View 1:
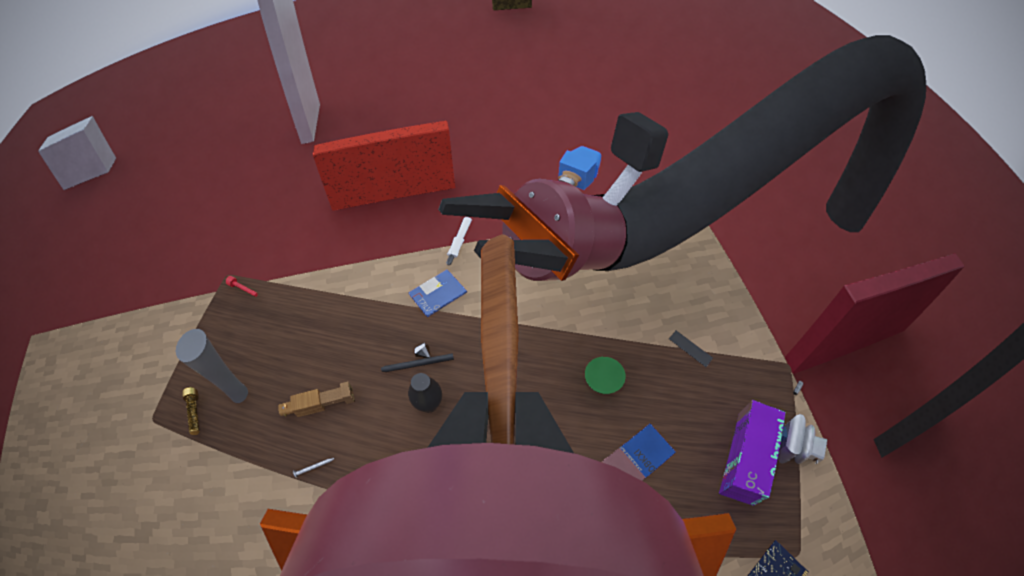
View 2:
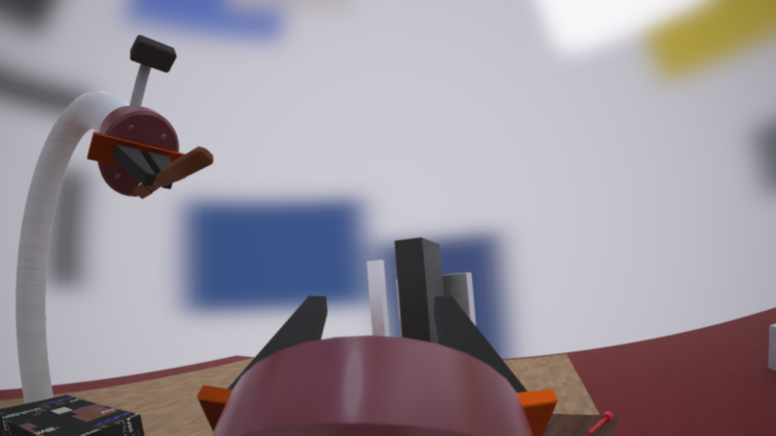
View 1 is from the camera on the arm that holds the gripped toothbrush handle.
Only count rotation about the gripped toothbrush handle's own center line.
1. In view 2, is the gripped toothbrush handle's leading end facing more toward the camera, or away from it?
Toward
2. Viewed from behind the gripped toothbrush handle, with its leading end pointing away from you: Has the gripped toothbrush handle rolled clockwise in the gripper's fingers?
No
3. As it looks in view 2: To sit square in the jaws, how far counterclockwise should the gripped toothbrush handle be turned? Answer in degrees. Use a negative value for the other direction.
28.8
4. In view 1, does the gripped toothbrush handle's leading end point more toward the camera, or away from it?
Away
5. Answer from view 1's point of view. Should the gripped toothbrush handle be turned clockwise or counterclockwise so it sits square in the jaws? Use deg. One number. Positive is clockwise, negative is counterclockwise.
28.8
